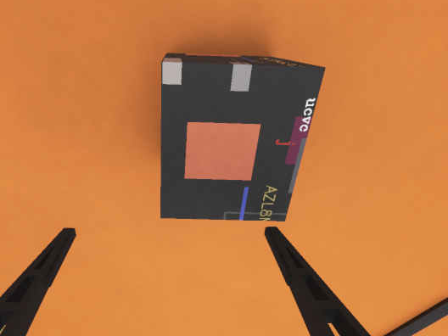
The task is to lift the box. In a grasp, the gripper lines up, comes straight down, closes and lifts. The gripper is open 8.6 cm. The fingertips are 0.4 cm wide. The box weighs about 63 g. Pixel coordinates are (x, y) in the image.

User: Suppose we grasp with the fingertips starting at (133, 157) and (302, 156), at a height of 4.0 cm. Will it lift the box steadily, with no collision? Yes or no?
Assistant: Yes
